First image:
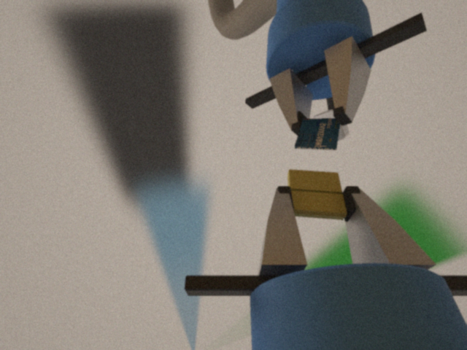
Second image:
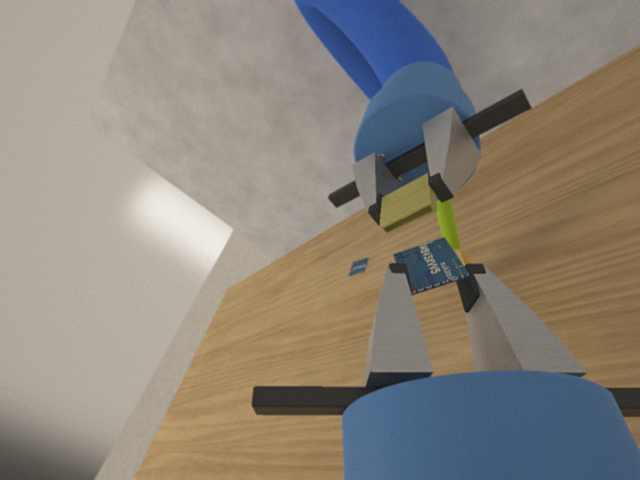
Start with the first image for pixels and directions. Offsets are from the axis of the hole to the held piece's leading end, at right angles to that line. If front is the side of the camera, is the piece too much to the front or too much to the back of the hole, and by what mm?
Too much to the front, 7.2 mm.
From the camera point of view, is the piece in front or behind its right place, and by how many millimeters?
In front, 7.2 mm
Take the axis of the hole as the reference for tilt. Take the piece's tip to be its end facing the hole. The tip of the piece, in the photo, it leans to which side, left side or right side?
left
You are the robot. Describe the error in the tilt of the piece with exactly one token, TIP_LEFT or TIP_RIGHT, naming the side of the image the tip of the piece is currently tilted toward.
TIP_LEFT
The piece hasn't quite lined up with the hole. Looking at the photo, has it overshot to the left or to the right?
It has overshot to the right.
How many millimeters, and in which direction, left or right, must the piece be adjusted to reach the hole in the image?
3.5 mm, left
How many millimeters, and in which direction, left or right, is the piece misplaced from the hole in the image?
3.5 mm, right
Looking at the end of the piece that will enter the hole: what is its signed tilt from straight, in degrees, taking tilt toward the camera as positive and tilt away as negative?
11°
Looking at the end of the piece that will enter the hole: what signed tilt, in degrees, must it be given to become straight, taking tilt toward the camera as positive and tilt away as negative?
-11°
